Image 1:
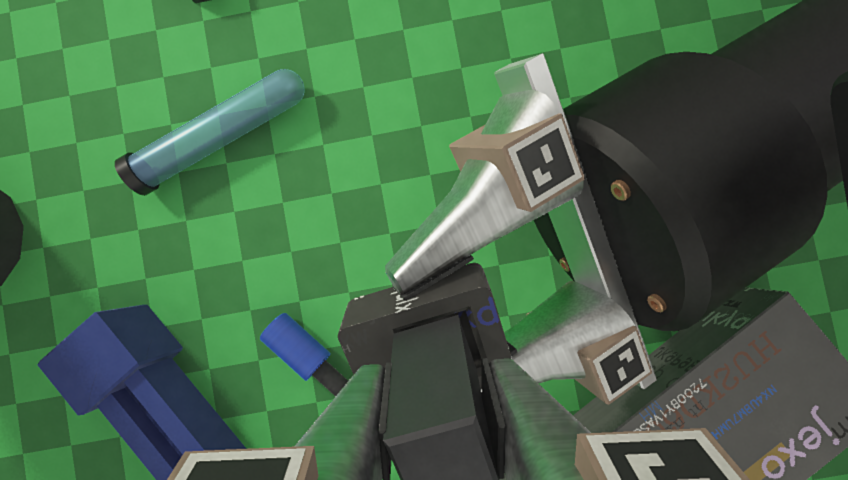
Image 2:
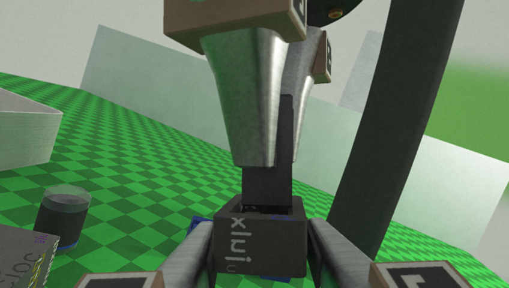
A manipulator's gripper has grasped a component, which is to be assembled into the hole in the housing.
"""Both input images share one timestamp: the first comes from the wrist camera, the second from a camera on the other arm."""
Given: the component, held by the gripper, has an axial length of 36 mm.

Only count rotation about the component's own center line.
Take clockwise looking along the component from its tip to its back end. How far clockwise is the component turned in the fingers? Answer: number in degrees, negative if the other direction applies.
+16

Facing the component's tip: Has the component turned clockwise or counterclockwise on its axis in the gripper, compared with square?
Clockwise

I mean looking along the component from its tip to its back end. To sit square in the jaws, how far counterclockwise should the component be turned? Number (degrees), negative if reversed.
+16

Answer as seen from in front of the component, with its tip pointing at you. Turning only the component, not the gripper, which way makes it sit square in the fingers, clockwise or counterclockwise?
Counterclockwise
